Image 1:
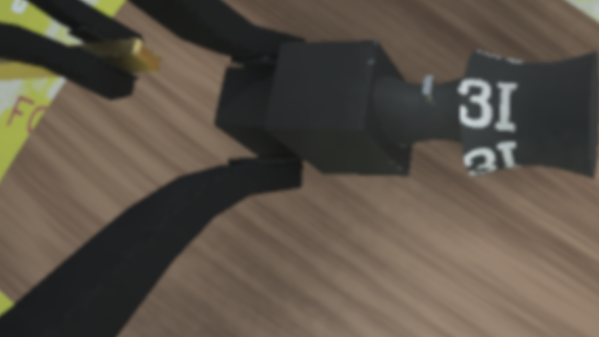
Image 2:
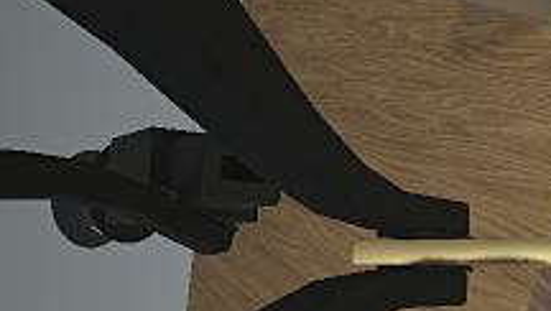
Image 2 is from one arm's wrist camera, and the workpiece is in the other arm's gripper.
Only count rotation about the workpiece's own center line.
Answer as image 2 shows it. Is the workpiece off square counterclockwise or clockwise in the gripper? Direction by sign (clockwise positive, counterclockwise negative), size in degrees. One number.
-20

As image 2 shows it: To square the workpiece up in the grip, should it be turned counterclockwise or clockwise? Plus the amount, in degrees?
clockwise, 20 degrees

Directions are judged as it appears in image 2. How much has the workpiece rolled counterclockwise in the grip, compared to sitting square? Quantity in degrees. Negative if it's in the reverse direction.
20

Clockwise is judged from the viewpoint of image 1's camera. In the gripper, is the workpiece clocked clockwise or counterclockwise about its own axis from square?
clockwise

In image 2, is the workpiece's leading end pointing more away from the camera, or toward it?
toward
